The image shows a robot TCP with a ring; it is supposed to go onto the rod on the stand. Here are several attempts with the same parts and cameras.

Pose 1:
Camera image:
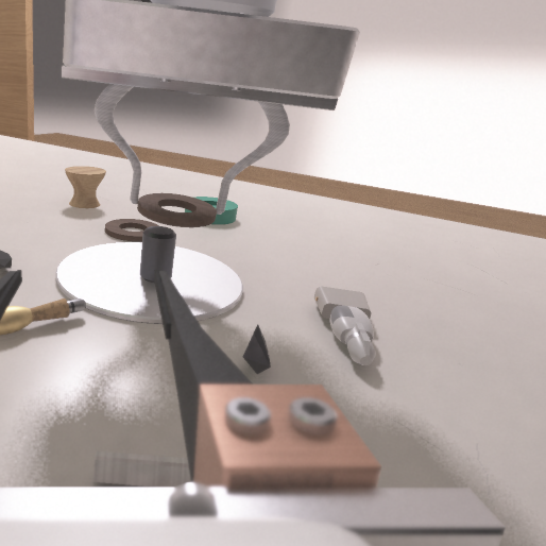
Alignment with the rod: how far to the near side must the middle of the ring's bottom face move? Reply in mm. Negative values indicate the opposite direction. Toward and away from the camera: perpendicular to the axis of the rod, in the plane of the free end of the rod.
1
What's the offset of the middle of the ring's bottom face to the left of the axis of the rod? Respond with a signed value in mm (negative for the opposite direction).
-8
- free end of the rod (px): [160, 230]

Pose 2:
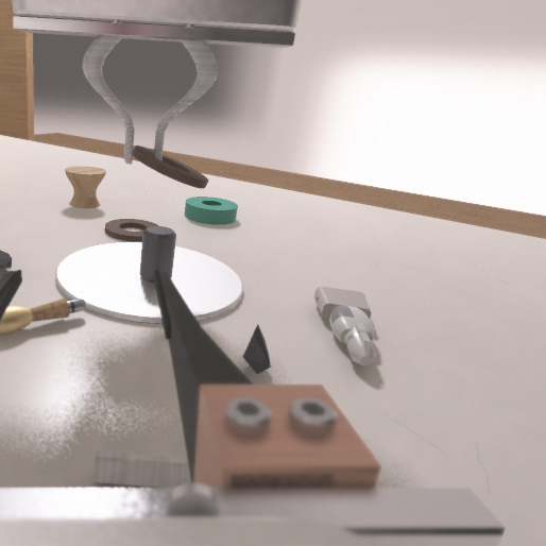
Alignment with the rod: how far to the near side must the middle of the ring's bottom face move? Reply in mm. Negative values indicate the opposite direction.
2
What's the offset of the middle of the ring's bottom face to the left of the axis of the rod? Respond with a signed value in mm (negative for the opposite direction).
-2
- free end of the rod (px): [160, 230]

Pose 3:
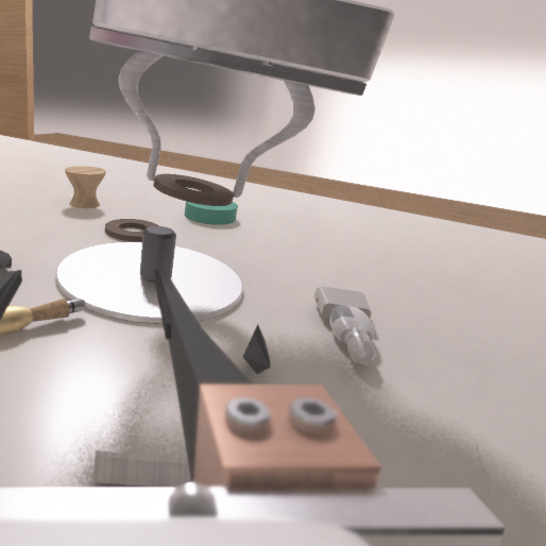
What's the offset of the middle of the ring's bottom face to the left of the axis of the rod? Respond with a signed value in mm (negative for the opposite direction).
-16
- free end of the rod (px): [160, 230]

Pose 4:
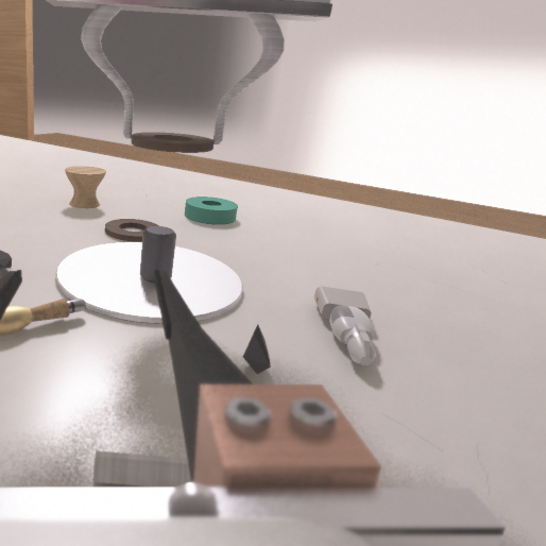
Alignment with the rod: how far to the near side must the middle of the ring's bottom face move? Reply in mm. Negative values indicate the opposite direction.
4
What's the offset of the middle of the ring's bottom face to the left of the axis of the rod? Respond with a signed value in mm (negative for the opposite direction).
-2
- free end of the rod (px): [160, 230]

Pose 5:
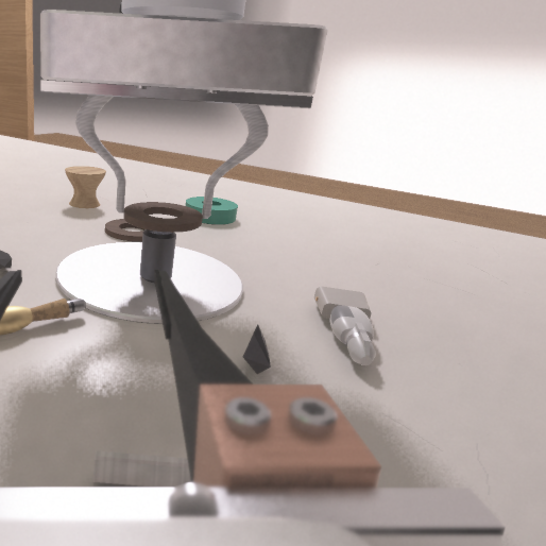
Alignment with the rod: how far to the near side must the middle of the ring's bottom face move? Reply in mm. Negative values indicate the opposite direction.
-1
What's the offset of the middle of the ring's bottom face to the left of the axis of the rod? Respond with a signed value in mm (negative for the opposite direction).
-1
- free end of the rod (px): [160, 230]

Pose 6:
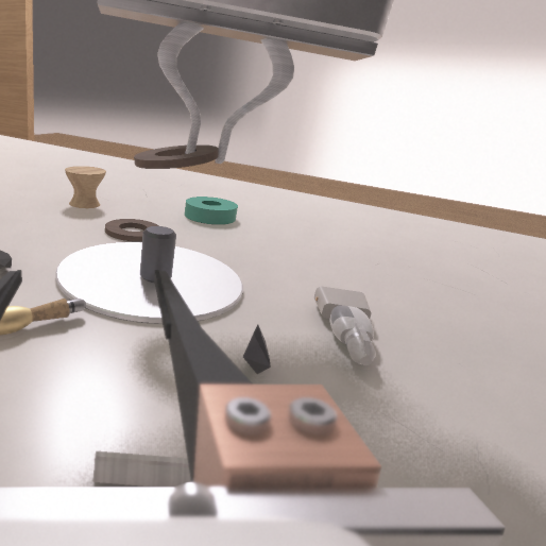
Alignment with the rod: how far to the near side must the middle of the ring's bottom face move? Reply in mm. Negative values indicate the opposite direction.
-3
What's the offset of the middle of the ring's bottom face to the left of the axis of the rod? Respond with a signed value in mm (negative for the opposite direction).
-5
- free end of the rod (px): [160, 230]

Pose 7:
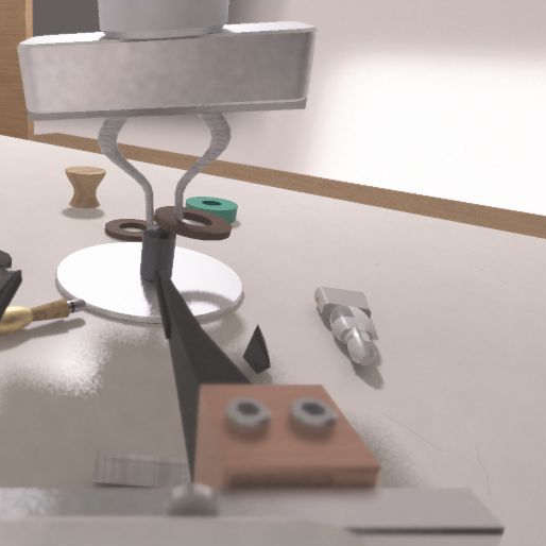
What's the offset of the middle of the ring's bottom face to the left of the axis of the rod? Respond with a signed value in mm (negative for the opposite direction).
-18
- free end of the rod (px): [160, 230]

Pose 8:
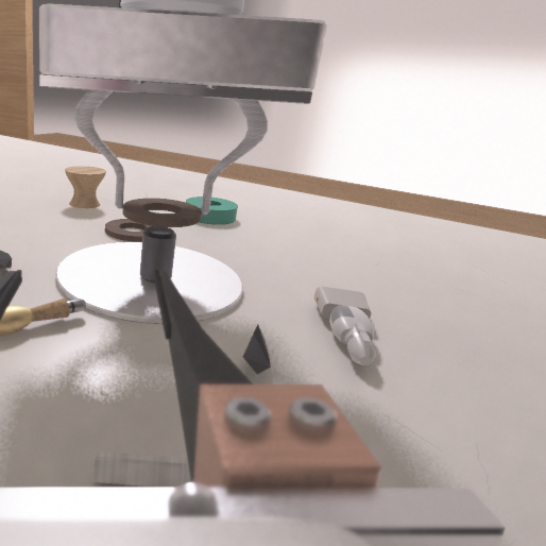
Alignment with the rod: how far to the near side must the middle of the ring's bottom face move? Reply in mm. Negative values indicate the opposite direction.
0
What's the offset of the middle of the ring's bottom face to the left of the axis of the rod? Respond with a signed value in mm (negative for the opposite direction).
0
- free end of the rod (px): [160, 230]
